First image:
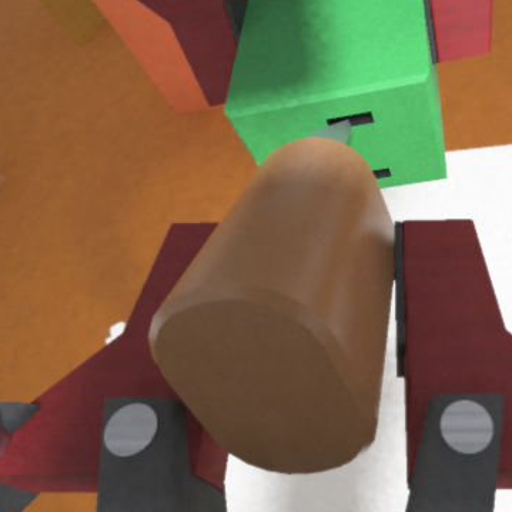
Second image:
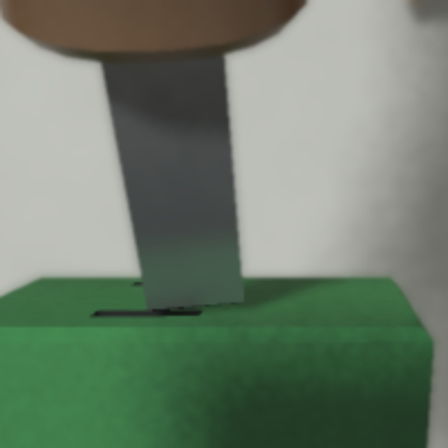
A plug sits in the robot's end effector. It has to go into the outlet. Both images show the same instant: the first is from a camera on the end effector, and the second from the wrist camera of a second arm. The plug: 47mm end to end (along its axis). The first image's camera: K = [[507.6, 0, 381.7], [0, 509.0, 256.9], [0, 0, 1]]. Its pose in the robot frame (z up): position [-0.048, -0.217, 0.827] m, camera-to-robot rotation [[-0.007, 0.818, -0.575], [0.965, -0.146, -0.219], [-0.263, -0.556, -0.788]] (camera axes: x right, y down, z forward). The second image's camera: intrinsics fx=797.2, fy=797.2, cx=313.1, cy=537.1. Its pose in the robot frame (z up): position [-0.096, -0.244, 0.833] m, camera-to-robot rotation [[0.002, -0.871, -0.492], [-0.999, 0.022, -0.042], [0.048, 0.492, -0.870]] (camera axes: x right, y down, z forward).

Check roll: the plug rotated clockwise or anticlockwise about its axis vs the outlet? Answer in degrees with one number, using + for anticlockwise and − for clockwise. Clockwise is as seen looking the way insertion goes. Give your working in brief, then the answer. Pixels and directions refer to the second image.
Across its tip, its midline runs from (146, 254) to (235, 247)
Matched to the outlet, that would run from (146, 251) to (235, 251)
So it's rolled about 8° anticlockwise
=> 8

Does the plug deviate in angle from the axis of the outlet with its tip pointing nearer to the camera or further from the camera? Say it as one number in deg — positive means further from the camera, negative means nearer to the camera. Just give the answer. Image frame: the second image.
25

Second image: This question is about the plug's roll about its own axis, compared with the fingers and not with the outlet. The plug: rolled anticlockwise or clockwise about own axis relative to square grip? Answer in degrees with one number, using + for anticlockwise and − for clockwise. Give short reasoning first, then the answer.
Across its tip, its midline runs from (146, 254) to (235, 247)
Square in the fingers, that would run from (148, 246) to (234, 255)
So it's rolled about 19° anticlockwise
=> 19

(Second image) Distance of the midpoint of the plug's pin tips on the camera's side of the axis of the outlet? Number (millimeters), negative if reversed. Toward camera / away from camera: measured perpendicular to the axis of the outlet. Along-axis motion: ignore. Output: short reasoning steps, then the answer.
The second image: tip at (191, 251), outlet at (163, 297)
The first image: tip at (347, 166), outlet at (360, 150)
Let g be the gap along the axis, d the offset away from the second image's camera, and s the offset to the right in the second image
s ≈ 2.2 mm
In the second image it looks 3.0 mm out along the axis: 0.99 g + 0.16 d = 3.0
In the first image it looks 2.7 mm out along the axis: 0.72 g + 0.63 d + 0.29 s = 2.7
Solving: g = 3.1 mm, d = -0.2 mm
=> 0.2

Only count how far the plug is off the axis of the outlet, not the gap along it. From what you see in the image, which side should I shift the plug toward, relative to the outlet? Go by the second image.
The left

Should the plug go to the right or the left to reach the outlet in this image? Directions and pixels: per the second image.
The left
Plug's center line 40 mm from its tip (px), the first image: (285, 340)
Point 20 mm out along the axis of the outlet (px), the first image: (359, 255)
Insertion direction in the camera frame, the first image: [-0.01, -0.85, 0.53]
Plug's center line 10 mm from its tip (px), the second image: (171, 102)
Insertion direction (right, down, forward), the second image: [0.00, 0.90, 0.44]
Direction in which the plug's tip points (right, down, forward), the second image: [0.00, 0.63, 0.78]
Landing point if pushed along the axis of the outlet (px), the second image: (194, 297)
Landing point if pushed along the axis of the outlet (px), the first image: (347, 151)

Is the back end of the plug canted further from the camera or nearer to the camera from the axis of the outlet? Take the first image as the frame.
Nearer

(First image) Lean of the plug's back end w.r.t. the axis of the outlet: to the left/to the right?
Left

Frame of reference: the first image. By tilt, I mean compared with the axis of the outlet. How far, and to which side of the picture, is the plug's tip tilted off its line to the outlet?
7° to the right
